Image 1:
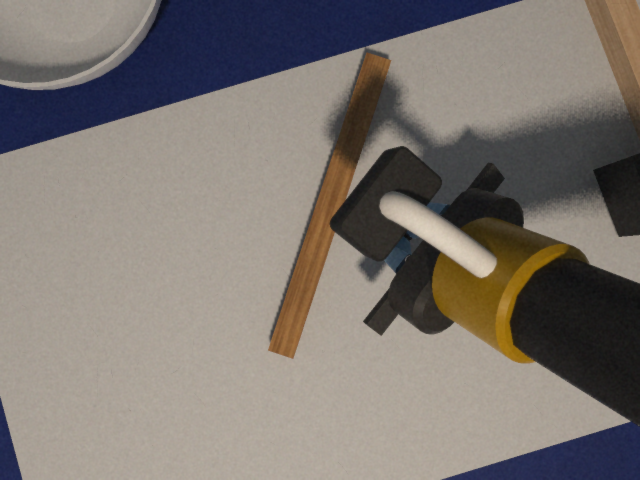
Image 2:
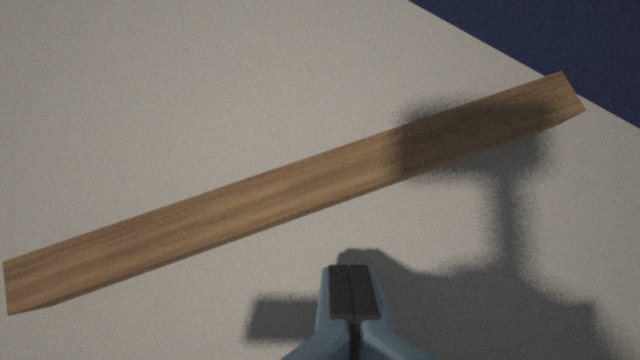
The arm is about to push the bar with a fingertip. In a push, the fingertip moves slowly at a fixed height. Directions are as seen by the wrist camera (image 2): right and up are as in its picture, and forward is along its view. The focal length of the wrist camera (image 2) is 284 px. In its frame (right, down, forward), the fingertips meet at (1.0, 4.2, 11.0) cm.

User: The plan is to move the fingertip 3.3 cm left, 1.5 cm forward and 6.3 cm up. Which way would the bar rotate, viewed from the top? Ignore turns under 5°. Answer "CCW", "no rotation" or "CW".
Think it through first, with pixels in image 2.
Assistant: The push goes from (346, 289) to (268, 132).
In image 2, it goes mostly up.
The center of mass is at (312, 186).
The push's line passes left of the center of mass.
Pushing up, left of the center of mass, turns it clockwise.
Answer: CW

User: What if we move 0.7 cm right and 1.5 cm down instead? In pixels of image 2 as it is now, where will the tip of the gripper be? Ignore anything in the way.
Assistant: (366, 327)
